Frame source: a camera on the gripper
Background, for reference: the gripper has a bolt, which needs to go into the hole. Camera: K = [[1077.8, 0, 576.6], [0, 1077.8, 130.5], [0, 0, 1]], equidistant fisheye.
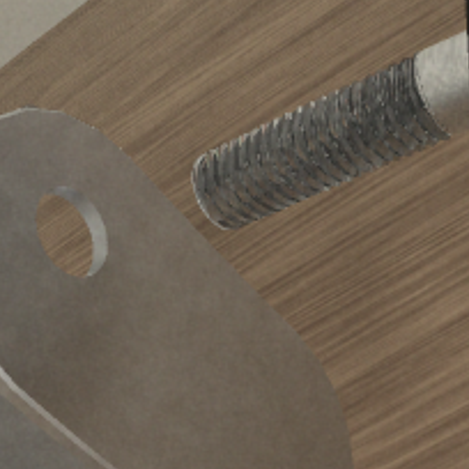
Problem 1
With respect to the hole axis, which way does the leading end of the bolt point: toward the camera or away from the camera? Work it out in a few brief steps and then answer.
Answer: If it were straight, the bolt would be seen about 53° from end-on
It's seen about 55° from end-on
Its tail end leans 55 - 53 = 2° away from the camera, so its leading end points toward the camera
Answer: toward

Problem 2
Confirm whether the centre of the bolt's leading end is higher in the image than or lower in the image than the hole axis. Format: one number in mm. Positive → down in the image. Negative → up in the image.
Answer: 2.7

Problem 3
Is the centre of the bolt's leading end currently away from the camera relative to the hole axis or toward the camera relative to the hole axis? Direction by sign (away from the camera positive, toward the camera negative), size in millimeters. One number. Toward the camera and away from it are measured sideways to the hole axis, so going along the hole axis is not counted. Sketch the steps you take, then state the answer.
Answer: Leading end at (217, 192), hole at (72, 231)
Gap along the axis ≈ 11.9 mm
Pushed straight in, it lands at (134, 231)
Its miss has a component of 55.8 px away from the camera
Scale that way ≈ 6.91 px/mm
Offset = 55.8 / 6.91 = 8.1 mm
Answer: 8.1

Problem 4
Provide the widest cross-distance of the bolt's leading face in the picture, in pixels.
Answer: 81 px

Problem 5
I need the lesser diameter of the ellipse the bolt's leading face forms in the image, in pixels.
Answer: 45 px

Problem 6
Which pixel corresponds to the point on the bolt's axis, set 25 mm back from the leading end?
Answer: (441, 92)

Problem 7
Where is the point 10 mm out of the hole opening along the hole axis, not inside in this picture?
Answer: (142, 196)

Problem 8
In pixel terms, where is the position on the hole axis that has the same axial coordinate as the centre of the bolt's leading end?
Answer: (156, 189)
